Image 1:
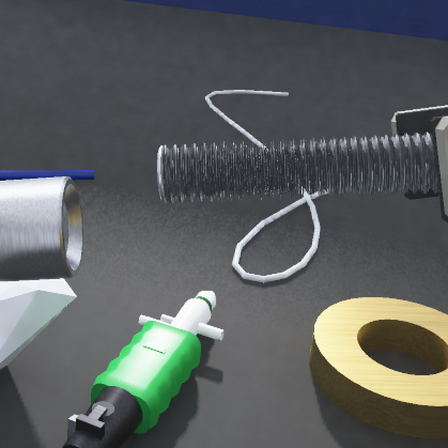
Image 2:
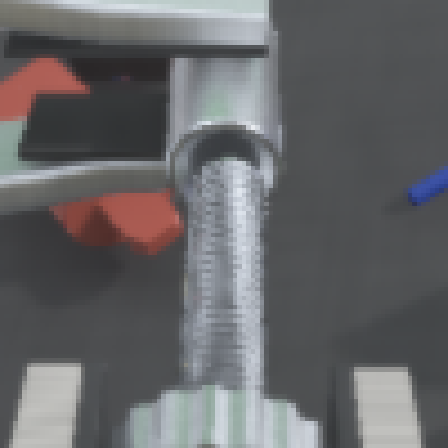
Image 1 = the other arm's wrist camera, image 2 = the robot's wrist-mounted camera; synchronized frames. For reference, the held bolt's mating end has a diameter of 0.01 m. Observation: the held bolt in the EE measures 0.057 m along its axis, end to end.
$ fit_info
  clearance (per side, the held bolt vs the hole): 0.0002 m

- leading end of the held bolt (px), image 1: (161, 174)
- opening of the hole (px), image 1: (73, 226)
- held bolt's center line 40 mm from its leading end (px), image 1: (408, 163)
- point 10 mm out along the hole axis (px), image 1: (131, 223)
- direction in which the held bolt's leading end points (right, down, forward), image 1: [-0.99, 0.05, 0.13]
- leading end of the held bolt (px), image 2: (229, 188)
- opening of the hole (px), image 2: (224, 171)
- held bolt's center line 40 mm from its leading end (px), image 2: (220, 406)
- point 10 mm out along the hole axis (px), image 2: (224, 211)
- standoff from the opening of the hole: 16 mm
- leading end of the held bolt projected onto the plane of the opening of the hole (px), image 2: (229, 124)
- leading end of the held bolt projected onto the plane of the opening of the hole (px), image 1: (70, 180)
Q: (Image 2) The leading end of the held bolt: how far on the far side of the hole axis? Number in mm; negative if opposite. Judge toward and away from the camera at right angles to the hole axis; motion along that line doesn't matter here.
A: -8
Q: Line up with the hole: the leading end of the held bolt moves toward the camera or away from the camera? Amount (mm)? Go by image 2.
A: away, 8 mm
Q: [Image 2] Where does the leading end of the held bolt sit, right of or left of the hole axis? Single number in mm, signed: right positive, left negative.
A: 1
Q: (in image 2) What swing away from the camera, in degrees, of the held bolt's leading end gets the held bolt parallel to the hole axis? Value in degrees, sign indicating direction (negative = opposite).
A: 1.1
